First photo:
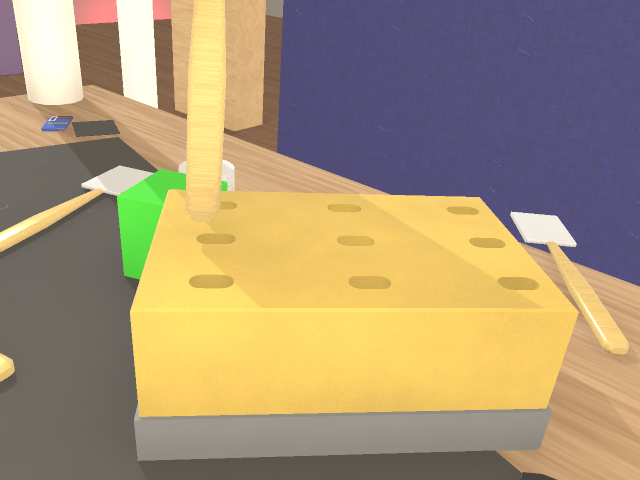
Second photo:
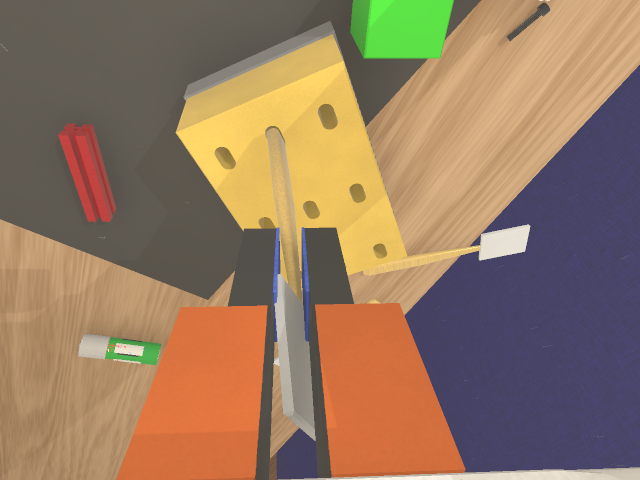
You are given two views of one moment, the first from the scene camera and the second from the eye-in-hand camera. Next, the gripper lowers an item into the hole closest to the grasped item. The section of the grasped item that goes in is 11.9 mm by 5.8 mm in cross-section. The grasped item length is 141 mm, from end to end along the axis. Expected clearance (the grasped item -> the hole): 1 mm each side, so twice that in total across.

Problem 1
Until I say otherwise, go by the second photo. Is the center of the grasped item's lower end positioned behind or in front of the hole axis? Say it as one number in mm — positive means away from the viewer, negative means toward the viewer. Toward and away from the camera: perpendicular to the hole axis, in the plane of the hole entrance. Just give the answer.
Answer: -5.3
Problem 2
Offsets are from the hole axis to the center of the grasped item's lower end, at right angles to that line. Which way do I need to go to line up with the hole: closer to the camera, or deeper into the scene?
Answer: Deeper into the scene.
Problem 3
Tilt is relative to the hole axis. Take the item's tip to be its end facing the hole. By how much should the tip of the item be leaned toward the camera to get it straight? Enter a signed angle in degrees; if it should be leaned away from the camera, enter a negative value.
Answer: -1.7°
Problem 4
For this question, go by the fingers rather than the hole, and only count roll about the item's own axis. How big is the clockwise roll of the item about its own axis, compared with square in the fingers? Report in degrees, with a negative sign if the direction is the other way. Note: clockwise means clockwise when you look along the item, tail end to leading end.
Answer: -22.9
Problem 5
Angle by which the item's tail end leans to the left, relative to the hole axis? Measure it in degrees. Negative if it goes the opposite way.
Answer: -2.6
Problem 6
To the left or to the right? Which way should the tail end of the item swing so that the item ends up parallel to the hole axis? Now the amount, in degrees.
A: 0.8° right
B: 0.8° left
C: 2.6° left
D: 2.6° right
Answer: C
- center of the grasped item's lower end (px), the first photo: [202, 220]
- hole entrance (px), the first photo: [216, 238]
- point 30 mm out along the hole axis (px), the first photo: [215, 158]
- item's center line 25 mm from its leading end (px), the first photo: [204, 152]
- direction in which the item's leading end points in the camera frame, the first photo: [-0.11, 0.90, 0.42]
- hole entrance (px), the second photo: [275, 138]
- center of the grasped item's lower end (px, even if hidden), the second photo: [275, 134]
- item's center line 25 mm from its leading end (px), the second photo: [279, 163]
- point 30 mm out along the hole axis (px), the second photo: [276, 170]
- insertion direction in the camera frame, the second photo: [-0.08, -0.67, 0.74]
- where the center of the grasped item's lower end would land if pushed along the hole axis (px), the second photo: [275, 128]
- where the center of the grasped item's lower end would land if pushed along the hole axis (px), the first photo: [202, 235]
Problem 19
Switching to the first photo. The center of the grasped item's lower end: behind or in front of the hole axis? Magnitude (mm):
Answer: 2.5 mm behind
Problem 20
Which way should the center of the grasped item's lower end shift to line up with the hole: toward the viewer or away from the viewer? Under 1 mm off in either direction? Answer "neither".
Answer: toward
